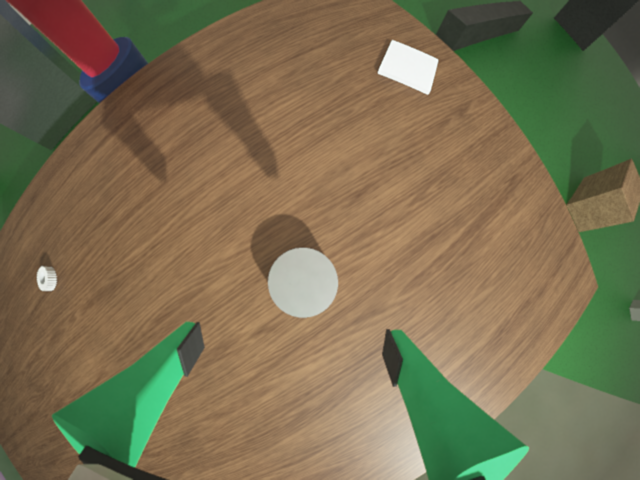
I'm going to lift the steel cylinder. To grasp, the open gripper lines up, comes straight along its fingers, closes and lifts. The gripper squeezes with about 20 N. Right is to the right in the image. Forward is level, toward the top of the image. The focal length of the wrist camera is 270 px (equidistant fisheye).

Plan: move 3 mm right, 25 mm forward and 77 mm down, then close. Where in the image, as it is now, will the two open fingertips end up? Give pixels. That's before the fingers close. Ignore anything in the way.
[246, 279] and [362, 282]

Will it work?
Yes

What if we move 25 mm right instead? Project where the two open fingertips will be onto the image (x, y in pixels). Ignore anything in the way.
[251, 338] and [431, 337]

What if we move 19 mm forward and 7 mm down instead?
[206, 294] and [381, 299]

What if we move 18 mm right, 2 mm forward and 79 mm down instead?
[266, 310] and [380, 312]

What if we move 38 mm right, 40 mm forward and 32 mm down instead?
[285, 256] and [429, 258]
